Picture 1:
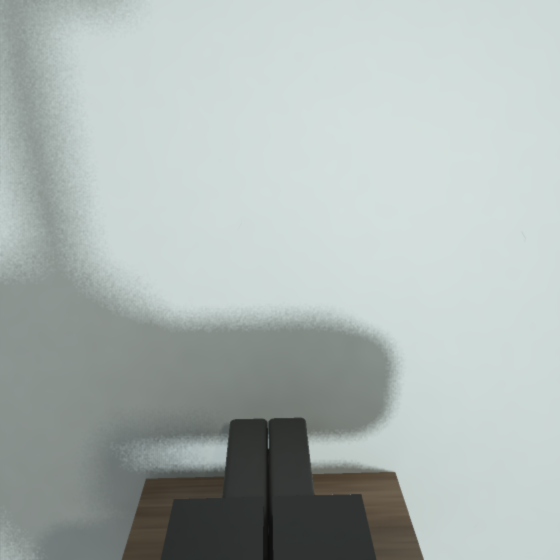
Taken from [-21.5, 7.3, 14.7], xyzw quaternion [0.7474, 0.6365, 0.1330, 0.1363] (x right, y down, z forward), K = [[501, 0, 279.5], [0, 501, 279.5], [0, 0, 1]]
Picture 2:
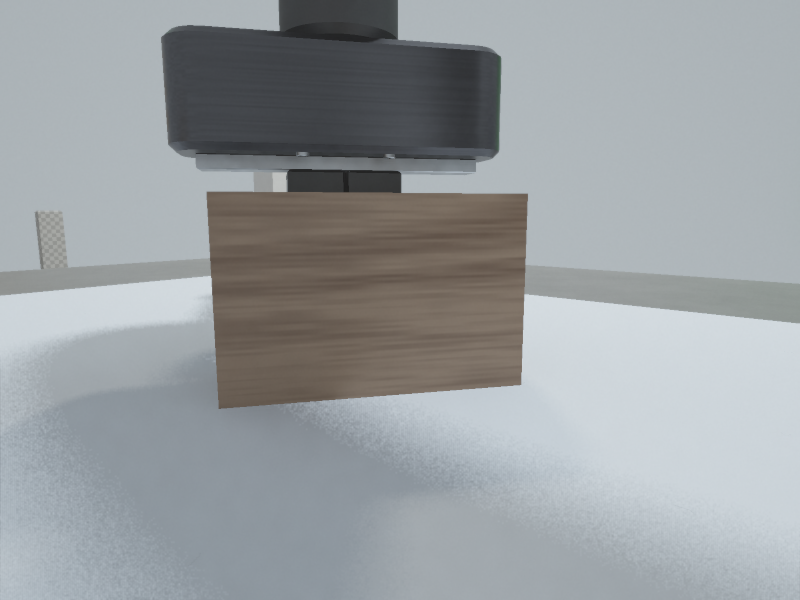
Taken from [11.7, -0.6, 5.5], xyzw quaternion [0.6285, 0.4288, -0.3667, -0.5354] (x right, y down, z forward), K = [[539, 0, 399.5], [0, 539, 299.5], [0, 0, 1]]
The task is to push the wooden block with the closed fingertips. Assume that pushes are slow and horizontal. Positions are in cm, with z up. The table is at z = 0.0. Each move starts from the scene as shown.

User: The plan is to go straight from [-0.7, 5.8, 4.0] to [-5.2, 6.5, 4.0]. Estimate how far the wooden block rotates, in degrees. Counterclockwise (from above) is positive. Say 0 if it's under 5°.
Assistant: 20

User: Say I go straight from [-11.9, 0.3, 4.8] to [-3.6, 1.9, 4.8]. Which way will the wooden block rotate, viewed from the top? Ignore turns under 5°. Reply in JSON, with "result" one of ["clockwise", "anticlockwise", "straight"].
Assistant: {"result": "anticlockwise"}

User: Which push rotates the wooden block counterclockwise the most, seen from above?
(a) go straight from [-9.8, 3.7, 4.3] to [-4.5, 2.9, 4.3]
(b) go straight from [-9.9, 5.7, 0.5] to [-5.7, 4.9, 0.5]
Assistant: (a)
